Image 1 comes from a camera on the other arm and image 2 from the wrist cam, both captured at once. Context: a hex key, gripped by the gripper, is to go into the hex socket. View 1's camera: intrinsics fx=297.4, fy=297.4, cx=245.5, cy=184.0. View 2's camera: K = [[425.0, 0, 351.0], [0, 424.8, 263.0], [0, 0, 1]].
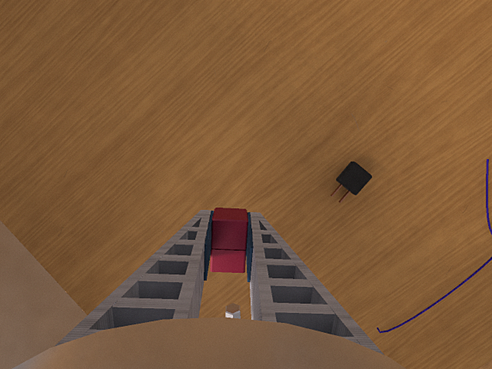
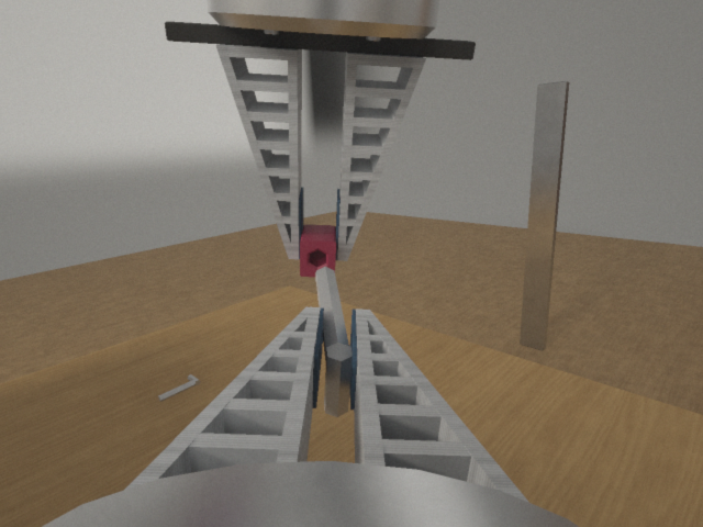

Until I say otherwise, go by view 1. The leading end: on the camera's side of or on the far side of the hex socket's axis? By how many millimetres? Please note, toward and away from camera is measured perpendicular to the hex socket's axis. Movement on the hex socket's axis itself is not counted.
Camera's side, 2.3 mm
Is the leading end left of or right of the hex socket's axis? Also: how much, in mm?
Right, 3.4 mm
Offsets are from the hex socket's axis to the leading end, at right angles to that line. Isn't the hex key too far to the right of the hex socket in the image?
Yes
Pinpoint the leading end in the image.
[232, 308]
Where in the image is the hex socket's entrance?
[228, 263]
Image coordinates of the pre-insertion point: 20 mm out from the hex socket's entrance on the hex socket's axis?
[226, 301]
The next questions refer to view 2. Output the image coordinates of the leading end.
[324, 274]
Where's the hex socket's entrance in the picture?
[317, 259]
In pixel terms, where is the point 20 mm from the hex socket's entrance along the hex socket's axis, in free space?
[316, 278]
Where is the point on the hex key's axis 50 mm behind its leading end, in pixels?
[339, 364]
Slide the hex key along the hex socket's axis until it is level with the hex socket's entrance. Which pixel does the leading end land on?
[325, 254]
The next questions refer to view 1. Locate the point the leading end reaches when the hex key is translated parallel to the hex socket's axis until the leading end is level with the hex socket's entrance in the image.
[235, 266]
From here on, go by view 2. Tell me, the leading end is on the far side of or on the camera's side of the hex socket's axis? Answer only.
Camera's side
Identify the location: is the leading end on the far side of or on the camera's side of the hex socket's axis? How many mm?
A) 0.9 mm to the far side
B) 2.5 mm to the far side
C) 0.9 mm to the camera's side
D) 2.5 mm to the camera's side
D
